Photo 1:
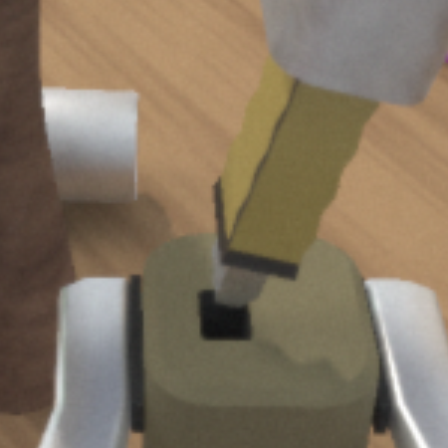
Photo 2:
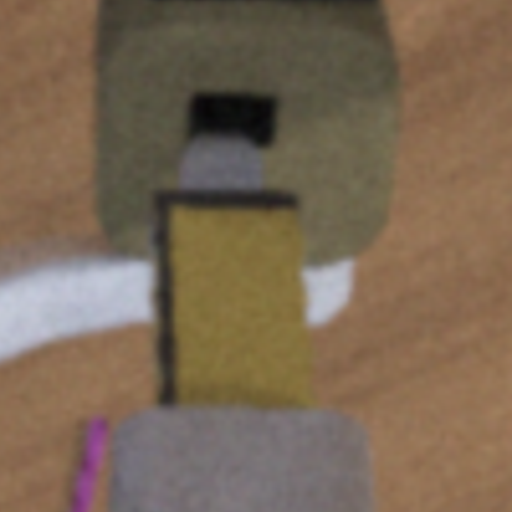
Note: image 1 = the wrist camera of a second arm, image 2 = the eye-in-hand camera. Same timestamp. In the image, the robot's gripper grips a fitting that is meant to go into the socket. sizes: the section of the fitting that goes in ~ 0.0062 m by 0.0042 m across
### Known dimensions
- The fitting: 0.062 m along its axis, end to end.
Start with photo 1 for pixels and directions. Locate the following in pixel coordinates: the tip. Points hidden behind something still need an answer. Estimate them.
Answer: (226, 292)
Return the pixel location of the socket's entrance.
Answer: (224, 314)
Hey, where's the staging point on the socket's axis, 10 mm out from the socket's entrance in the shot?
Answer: (230, 238)
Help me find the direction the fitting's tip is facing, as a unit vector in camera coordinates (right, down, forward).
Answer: [-0.27, 0.81, 0.52]
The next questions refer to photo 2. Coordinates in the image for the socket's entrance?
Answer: (231, 121)
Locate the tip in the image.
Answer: (218, 146)
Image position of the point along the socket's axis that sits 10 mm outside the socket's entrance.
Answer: (238, 187)
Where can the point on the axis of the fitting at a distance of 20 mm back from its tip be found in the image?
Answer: (229, 348)
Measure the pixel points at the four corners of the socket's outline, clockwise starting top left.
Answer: (188, 92), (278, 93), (274, 149), (185, 148)
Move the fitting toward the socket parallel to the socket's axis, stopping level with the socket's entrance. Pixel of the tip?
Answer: (216, 119)
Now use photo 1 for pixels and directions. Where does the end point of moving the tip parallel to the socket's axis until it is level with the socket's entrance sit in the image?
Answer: (224, 323)
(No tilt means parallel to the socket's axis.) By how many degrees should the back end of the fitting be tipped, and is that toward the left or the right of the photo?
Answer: 15°, toward the left.
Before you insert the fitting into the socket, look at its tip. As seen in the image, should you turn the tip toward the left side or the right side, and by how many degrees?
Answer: The right side, 15 degrees
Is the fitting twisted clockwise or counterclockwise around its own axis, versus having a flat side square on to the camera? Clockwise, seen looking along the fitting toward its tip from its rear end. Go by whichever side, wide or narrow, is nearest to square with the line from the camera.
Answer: Counterclockwise
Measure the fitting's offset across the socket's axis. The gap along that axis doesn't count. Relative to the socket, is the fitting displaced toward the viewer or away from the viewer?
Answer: Toward the viewer
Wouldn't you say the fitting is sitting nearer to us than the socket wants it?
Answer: Yes
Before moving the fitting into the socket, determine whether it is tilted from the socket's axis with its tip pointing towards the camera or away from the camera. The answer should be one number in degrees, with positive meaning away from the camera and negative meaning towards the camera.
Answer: -2
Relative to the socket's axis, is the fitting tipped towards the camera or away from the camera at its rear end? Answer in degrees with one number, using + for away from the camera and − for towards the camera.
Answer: 2
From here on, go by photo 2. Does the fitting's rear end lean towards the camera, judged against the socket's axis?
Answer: No
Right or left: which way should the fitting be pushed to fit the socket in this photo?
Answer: It should be pushed to the right.
